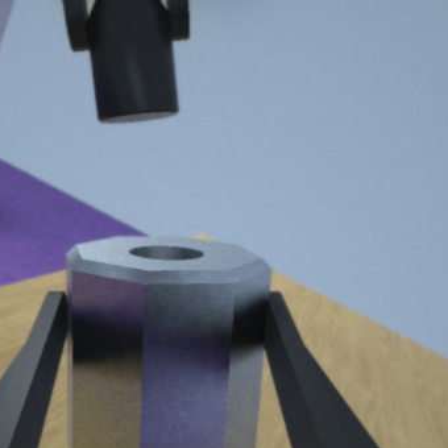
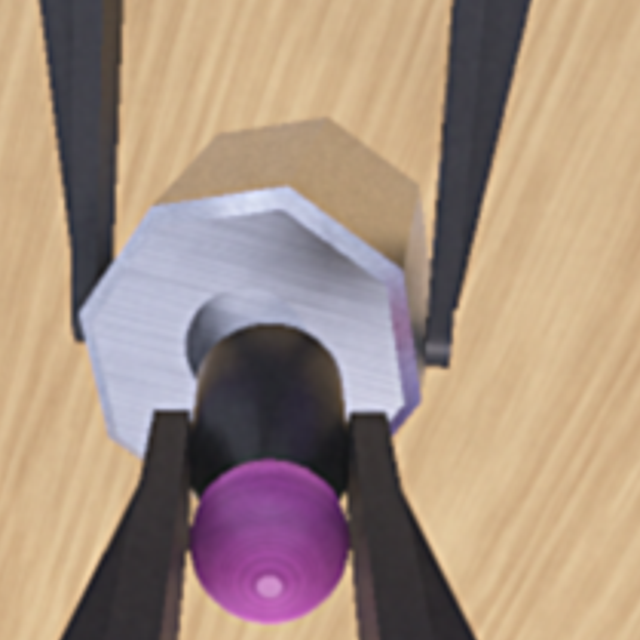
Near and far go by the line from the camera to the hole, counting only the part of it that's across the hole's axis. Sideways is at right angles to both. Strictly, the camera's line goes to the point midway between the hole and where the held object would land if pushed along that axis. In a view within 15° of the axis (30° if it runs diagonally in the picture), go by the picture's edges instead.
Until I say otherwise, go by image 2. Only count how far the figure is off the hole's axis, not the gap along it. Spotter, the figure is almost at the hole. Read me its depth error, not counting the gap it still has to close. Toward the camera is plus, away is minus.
+7.8 mm
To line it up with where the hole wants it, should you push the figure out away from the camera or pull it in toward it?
Push out
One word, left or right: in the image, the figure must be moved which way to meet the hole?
left
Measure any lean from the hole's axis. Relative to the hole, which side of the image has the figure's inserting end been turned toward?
Left
